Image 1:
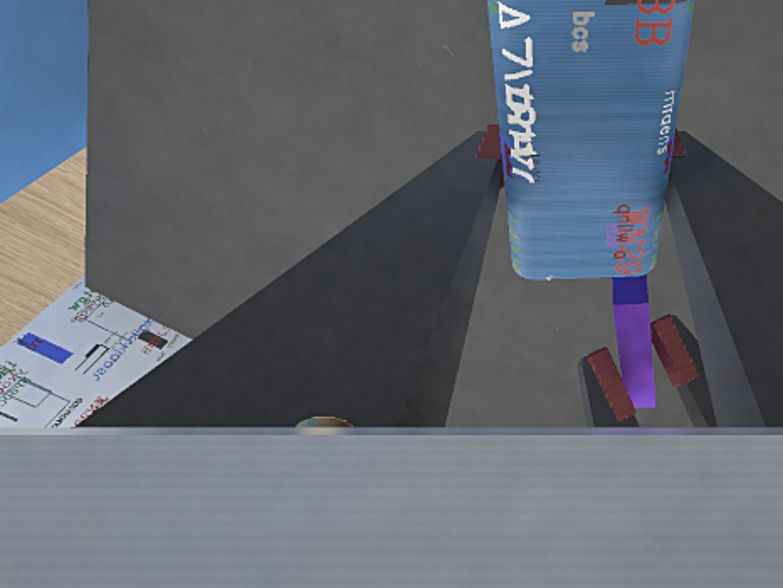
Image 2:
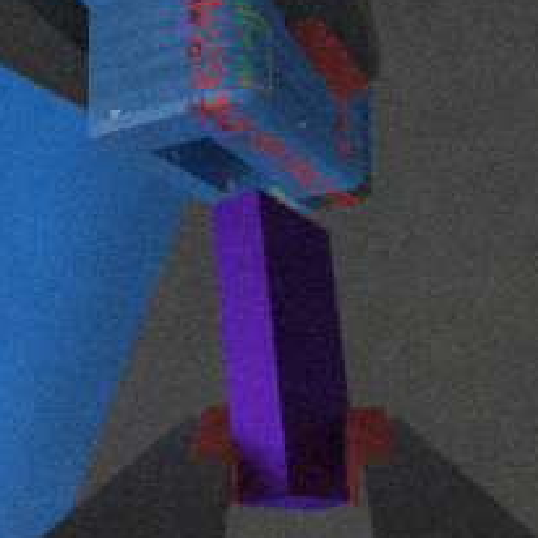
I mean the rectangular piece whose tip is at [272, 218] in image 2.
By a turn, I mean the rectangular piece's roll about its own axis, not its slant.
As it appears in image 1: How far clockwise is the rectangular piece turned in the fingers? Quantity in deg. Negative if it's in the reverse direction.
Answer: 32
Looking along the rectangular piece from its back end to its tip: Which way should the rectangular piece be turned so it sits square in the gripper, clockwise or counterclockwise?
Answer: clockwise
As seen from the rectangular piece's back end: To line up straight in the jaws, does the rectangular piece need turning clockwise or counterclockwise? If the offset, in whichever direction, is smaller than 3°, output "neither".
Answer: clockwise
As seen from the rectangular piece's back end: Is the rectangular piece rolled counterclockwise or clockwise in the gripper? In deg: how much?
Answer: counterclockwise, 32°
